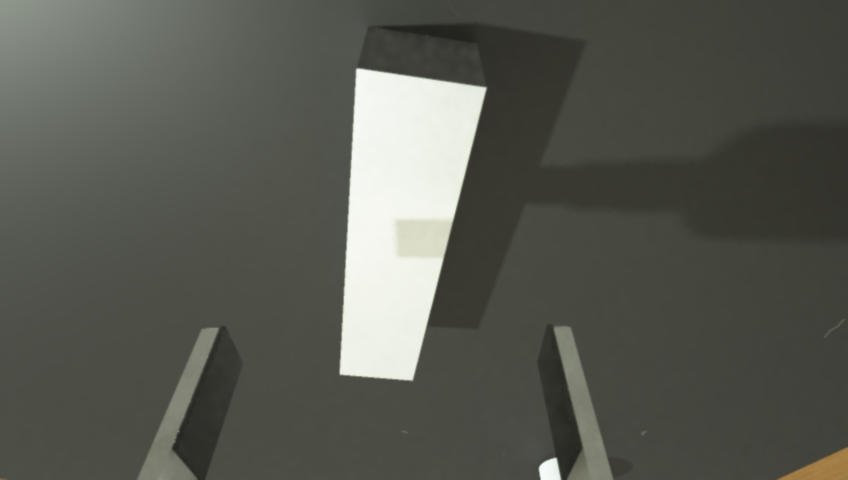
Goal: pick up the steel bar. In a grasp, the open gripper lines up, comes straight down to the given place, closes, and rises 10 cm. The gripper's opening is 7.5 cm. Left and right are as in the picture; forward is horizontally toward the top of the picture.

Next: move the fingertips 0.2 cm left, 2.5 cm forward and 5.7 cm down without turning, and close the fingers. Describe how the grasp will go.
It swings in the fingers, since they grip too far from its center of mass.

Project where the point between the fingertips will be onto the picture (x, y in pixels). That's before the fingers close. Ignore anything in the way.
[387, 136]
